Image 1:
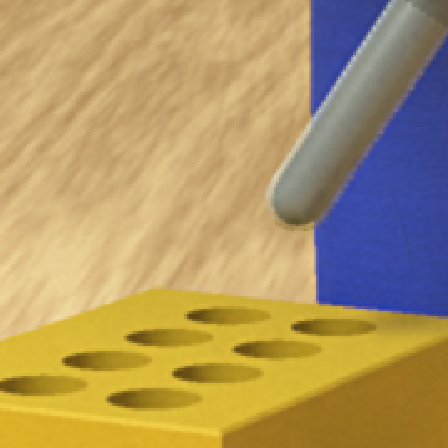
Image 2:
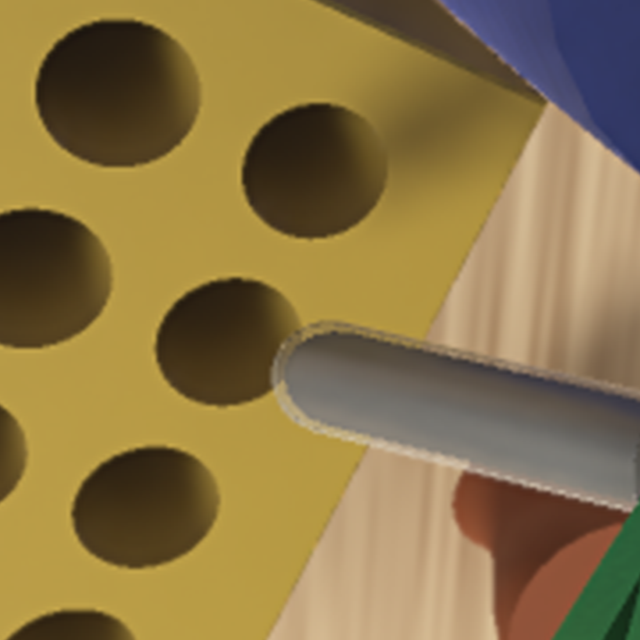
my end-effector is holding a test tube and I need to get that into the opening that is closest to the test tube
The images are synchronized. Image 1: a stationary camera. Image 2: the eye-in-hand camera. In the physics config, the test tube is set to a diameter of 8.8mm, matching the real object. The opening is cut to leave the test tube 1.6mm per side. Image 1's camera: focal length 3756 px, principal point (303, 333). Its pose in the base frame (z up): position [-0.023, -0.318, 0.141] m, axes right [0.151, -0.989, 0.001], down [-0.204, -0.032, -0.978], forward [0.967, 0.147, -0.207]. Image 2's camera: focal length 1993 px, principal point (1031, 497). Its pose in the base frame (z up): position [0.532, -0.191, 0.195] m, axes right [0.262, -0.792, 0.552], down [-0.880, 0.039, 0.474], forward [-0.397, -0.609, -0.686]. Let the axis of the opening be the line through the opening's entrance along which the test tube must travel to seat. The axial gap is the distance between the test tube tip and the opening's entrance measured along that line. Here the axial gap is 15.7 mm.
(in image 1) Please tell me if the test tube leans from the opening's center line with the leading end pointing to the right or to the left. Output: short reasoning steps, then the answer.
Leading end at (280, 226)
30 mm back along its center line: (405, 38)
If it were straight, that would be at (280, 2)
The difference has a component of 125.7 px to the right
At about 7.56 px/mm, that's 125.7 / 7.56 = 16.6 mm
Its rear end leans asin(16.6 / 30) = 34° that way, so its leading end points to the left
Answer: left
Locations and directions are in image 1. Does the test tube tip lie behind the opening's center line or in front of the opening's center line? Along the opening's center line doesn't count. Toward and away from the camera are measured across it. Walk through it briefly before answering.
Image 1: leading end at (280, 226), opening at (277, 349)
Image 2: leading end at (287, 366), opening at (230, 343)
Let g be the gap along the axis, d the offset away from image 1's camera, and s the offset to the right in image 1
s ≈ 0.4 mm
In image 1 it looks 16.5 mm out along the axis: 0.98 g + 0.21 d = 16.5
In image 2 it looks 3.7 mm out along the axis: 0.49 g - 0.79 d + 0.37 s = 3.7
Solving: g = 15.7 mm, d = 5.2 mm
Answer: behind
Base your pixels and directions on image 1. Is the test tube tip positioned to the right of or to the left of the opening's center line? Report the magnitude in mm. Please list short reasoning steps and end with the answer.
Leading end at (280, 226), opening at (277, 349)
Gap along the axis ≈ 15.7 mm
Pushed straight in, it lands at (280, 341)
Its miss has a component of 3.2 px to the right
Scale that way ≈ 7.48 px/mm
Offset = 3.2 / 7.48 = 0.4 mm
Answer: 0.4 mm right
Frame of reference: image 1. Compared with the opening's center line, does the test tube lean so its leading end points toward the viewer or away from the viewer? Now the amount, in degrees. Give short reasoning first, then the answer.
If it were straight, the test tube would be seen about 80° from end-on
It's seen about 87° from end-on
Its rear end leans 87 - 80 = 7° away from the viewer, so its leading end points toward the viewer
Answer: 7° toward
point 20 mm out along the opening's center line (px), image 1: (277, 201)
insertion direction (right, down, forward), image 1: [0.00, 0.98, 0.21]
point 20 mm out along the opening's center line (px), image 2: (301, 451)
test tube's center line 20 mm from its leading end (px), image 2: (503, 419)
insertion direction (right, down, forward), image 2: [-0.55, -0.47, 0.69]
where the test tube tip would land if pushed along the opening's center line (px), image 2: (231, 286)
